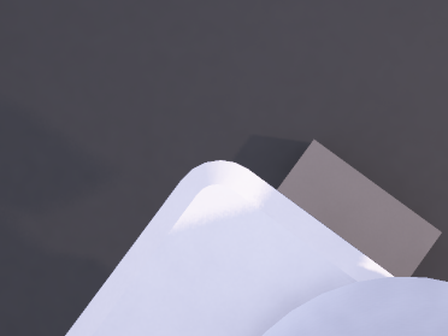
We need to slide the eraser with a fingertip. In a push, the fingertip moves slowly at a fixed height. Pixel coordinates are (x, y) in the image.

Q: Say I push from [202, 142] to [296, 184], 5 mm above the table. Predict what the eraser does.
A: It slides along with almost no turn.
